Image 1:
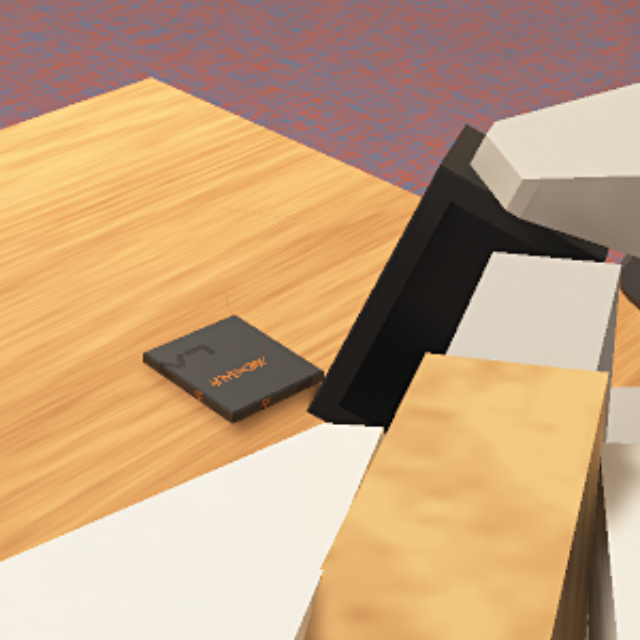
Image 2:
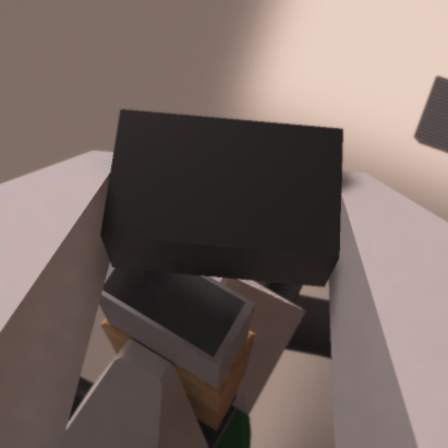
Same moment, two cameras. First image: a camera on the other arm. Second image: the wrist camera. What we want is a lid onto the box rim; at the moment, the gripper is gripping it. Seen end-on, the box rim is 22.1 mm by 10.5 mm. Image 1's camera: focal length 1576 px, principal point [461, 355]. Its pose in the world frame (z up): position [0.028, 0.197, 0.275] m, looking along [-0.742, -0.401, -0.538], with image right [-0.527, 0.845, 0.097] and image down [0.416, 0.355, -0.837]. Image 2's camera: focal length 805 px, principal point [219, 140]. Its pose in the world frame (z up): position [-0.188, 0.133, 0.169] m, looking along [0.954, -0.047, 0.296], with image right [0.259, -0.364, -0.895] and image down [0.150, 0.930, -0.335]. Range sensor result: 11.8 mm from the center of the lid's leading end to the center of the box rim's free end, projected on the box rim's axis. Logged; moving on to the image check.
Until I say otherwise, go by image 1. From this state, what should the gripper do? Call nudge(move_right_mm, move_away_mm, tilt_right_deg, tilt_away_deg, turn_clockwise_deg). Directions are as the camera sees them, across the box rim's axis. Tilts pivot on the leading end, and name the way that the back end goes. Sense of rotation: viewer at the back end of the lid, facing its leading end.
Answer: nudge(9.4, -5.1, 0, 0, 25)
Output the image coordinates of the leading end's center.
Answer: [449, 339]
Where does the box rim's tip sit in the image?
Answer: [548, 381]
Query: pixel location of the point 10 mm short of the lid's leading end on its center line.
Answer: [468, 299]
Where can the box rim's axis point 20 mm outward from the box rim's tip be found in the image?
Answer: [574, 295]
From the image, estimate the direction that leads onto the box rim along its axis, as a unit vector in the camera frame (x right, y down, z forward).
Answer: [-0.17, 0.39, -0.90]
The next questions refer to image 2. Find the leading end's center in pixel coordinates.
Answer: [223, 218]
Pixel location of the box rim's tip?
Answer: [173, 295]
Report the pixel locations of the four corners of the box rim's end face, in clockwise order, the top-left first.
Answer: [129, 230], [255, 303], [219, 366], [91, 288]
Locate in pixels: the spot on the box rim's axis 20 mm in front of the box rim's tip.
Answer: [167, 255]
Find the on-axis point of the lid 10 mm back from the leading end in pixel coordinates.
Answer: [225, 192]
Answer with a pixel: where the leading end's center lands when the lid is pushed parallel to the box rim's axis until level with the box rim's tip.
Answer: [222, 244]
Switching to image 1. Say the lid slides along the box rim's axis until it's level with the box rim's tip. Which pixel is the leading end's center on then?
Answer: [425, 392]
